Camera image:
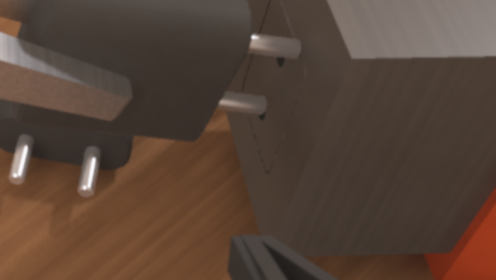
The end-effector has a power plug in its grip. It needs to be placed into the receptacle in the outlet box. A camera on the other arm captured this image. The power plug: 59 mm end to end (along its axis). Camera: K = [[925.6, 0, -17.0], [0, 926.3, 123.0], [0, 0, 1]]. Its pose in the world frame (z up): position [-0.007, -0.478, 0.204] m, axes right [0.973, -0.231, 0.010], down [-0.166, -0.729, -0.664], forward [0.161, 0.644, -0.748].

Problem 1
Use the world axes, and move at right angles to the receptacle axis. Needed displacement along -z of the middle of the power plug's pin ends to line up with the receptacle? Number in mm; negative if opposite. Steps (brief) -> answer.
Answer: Move down in the image ≈ 1.1 mm, along [-0.14, -0.71, -0.69]
Move farther from the camera ≈ 12.6 mm, along [0.14, 0.68, -0.72]
z: 1.1 × -0.69 + 12.6 × -0.72 = -9.8 mm
Answer: 9.8
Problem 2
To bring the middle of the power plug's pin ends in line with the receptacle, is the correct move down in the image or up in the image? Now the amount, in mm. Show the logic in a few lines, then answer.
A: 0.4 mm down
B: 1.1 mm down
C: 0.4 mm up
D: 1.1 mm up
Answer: Tip at (280, 78), receptacle at (270, 83)
Gap along the axis ≈ 2.0 mm
Pushed straight in, it lands at (289, 78)
Its miss has a component of 4.5 px up in the image
Scale that way ≈ 4.21 px/mm
Offset = 4.5 / 4.21 = 1.1 mm
Answer: B
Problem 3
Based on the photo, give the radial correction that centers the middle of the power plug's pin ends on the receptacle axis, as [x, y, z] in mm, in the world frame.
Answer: [1.6, 7.8, -9.8]
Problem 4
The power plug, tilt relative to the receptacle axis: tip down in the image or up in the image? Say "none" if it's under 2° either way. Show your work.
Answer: Tip at (280, 78)
50 mm back along its center line: (70, 52)
If it were straight, that would be at (65, 82)
The difference has a component of 29.2 px up in the image
At about 4.43 px/mm, that's 29.2 / 4.43 = 6.6 mm
Its back end leans asin(6.6 / 50) = 8° that way, so its tip points down in the image
Answer: Down
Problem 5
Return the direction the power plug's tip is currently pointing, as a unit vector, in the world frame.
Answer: [0.96, -0.21, -0.17]
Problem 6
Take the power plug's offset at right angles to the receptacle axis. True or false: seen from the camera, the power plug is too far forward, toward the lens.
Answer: True
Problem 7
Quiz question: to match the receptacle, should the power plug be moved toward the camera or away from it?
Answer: Away from it
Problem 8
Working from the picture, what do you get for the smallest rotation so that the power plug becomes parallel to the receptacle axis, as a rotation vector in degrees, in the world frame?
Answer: [-2, -10, 1]
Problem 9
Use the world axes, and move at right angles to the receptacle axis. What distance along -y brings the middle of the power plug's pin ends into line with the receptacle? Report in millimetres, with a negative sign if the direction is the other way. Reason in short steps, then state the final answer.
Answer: Move down in the image ≈ 1.1 mm, along [-0.14, -0.71, -0.69]
Move farther from the camera ≈ 12.6 mm, along [0.14, 0.68, -0.72]
y: 1.1 × -0.71 + 12.6 × 0.68 = 7.8 mm
Answer: -7.8
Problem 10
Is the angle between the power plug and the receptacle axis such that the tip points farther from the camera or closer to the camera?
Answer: Farther
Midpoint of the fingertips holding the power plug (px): (118, 62)
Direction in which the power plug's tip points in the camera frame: [0.98, 0.11, 0.14]
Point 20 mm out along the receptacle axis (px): (189, 84)
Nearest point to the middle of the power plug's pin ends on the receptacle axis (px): (262, 83)
